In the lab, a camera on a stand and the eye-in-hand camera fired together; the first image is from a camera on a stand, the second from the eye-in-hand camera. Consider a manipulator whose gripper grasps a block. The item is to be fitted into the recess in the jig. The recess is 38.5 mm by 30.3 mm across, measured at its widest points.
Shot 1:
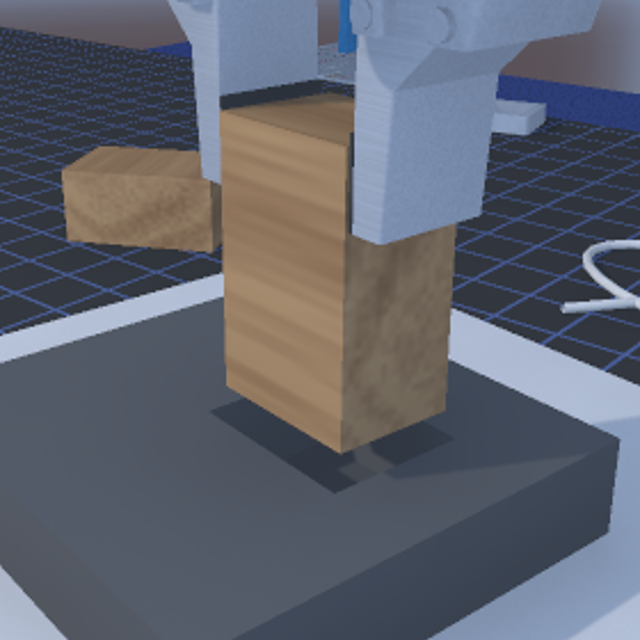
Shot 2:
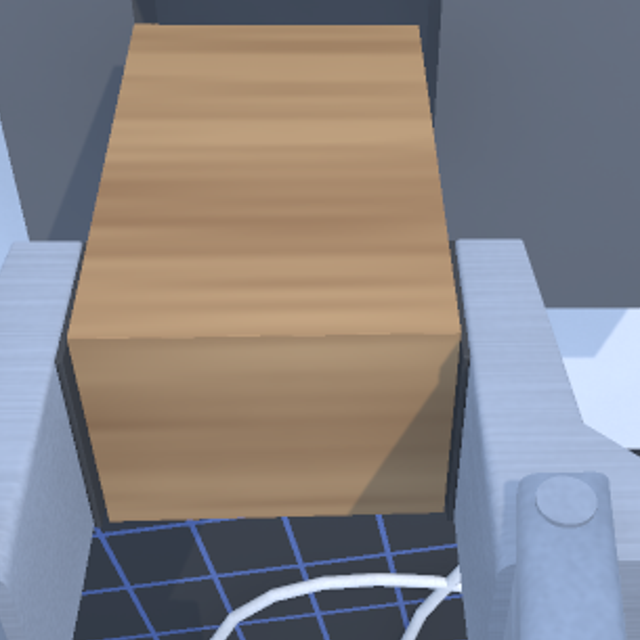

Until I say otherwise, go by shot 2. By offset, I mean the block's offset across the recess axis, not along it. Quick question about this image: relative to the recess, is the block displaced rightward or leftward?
It's displaced leftward.
